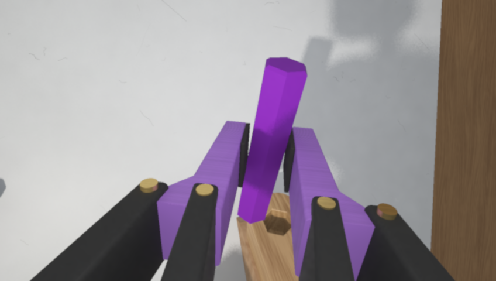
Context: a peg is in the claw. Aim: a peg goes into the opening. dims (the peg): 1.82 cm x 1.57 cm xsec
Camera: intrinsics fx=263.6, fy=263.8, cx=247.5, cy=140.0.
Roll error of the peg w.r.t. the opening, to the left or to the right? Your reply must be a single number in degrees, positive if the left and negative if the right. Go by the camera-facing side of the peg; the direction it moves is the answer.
23

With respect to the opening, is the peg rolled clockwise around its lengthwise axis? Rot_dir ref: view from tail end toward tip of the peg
yes

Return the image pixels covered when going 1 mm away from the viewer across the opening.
1.4

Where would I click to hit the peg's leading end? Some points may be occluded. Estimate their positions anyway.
(251, 211)

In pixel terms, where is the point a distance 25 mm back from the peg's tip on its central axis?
(258, 182)

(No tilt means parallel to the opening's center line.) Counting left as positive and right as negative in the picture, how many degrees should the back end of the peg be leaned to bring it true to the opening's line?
7°

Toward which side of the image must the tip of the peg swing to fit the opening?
Right

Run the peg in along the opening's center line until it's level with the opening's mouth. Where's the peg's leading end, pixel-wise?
(250, 225)

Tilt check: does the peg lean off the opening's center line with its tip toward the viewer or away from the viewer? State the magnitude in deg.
3 deg toward

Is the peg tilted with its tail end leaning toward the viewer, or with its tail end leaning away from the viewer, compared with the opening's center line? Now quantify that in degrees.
3 deg away

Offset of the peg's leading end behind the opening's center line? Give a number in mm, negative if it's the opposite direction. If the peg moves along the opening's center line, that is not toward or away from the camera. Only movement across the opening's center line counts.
-5.3

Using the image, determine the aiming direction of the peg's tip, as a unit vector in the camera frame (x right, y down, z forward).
[-0.14, 0.78, 0.61]

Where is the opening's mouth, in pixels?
(277, 221)
